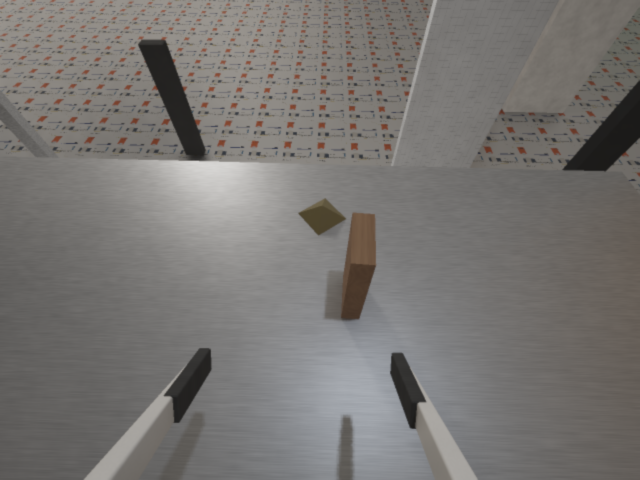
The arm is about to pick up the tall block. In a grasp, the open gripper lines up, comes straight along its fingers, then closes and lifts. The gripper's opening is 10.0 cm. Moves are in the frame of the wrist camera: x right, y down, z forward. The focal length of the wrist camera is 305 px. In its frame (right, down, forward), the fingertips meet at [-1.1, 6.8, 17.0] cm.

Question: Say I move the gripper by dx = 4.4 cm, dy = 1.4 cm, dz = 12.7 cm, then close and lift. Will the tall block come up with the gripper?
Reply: No.

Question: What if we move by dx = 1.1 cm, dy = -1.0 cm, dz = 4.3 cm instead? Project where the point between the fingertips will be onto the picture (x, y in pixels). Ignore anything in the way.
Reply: [320, 321]

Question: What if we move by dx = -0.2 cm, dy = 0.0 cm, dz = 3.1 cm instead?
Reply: [301, 342]

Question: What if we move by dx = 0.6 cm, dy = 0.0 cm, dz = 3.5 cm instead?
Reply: [312, 340]

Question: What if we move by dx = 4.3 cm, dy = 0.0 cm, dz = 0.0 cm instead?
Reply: [378, 361]

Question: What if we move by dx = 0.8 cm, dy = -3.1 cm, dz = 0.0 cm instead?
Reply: [315, 305]

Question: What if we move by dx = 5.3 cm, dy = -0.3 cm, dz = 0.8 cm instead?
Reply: [392, 351]

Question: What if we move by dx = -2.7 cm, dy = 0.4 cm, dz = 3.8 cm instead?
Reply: [264, 345]
